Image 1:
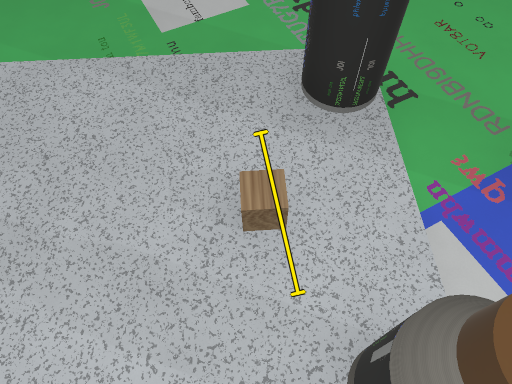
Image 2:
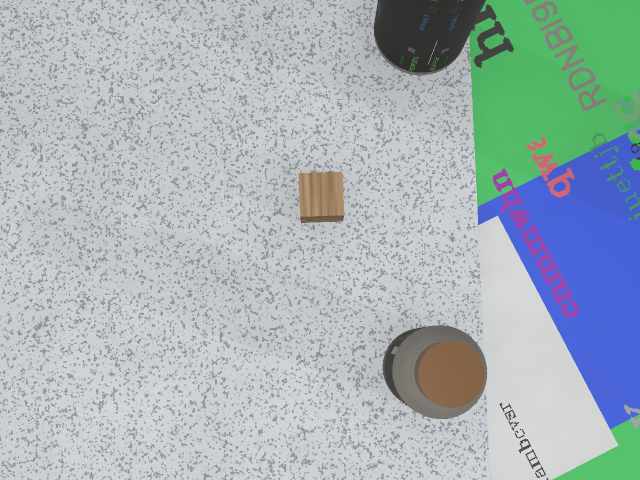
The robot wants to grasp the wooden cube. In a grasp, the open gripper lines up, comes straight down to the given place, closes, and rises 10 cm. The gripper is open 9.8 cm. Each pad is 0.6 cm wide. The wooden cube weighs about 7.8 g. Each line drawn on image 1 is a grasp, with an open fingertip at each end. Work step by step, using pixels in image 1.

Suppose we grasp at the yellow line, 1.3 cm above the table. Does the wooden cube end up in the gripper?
Open fingertips: (260, 133) and (298, 293)
Way in: clear.
The fingers overlap it by 1.1 cm from their tips.
Width at the pads: 2.4 cm
Once gripped, the pads press on it head-on.
Weight: about 7.8 g
Center of mass: (263, 200), 0.7 cm horizontally from the middle of where it's gripped
The pads can hold that.
Answer: Yes
